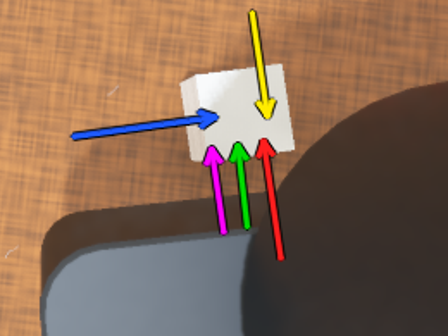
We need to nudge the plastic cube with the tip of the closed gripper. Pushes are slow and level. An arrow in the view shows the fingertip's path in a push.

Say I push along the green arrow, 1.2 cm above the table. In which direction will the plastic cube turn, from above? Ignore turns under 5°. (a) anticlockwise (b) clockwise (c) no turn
c

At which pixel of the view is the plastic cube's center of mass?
[234, 114]

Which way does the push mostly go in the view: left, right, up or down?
up

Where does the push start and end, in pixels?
From [247, 226] to [237, 145]
